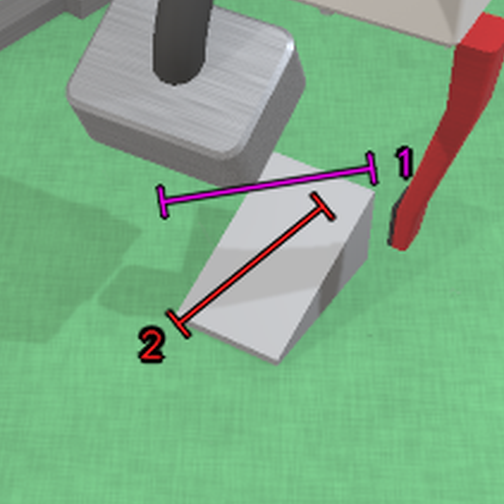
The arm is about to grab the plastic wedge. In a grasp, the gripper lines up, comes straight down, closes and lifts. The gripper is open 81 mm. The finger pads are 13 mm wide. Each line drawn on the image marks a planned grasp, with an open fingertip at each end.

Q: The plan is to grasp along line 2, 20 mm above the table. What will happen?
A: A finger hits the plastic wedge on the way in.
